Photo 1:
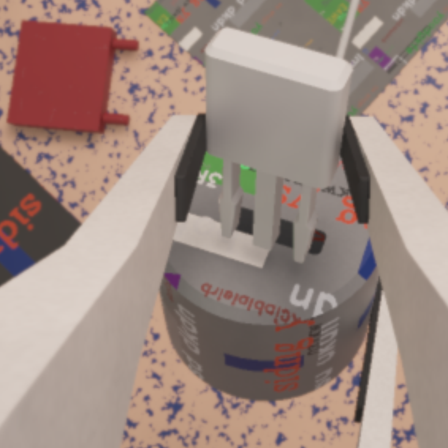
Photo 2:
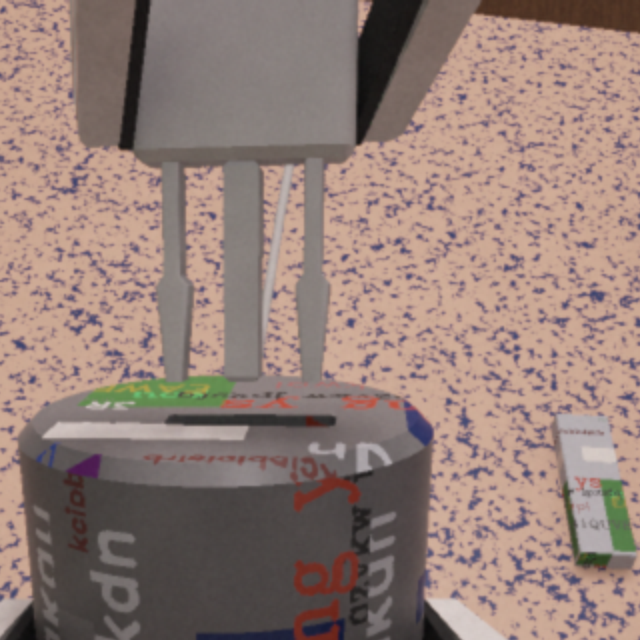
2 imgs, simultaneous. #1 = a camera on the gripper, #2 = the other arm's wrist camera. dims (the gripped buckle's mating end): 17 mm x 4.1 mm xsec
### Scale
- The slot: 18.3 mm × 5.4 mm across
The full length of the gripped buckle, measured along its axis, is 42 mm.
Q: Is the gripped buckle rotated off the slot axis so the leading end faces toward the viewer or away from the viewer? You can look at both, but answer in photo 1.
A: toward

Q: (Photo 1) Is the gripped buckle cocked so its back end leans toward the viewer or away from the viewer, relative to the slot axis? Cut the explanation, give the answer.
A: away

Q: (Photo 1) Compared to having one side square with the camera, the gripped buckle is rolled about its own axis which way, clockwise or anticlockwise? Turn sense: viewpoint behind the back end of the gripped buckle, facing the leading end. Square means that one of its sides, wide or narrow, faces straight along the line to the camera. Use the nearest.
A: clockwise

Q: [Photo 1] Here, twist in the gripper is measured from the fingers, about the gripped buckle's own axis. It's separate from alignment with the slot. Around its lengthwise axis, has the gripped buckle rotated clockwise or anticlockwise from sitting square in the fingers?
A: clockwise

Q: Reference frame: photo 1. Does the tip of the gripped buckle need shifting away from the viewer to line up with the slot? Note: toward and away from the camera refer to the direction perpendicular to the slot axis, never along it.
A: yes

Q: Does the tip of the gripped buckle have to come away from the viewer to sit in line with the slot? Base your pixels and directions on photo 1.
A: yes

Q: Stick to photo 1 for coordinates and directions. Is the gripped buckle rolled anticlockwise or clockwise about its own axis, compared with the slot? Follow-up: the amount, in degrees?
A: clockwise, 2°

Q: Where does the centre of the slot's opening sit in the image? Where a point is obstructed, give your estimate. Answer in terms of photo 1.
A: (276, 230)

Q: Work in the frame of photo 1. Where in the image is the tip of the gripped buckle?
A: (265, 241)

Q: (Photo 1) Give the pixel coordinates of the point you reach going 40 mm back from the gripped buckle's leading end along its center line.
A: (277, 66)

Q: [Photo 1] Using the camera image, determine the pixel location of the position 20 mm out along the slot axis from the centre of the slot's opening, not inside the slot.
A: (278, 166)

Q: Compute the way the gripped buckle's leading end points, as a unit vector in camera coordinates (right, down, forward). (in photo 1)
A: [-0.05, 0.74, 0.68]

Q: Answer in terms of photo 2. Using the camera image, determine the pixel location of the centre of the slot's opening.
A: (250, 420)

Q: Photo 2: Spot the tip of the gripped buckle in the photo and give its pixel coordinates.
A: (243, 381)

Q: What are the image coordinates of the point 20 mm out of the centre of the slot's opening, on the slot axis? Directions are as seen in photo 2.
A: (248, 222)

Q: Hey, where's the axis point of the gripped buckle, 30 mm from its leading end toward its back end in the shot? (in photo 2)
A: (243, 51)

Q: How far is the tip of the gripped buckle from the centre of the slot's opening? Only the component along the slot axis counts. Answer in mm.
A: 5 mm

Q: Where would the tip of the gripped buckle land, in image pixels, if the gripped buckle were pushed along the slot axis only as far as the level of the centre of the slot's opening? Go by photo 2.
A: (244, 433)

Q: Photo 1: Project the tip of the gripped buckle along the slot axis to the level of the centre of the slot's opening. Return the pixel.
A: (265, 256)

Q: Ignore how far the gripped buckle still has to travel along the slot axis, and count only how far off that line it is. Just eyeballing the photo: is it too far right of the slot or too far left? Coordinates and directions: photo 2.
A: It's too far left.

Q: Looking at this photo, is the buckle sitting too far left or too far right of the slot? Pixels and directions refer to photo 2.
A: It's sitting too far left.
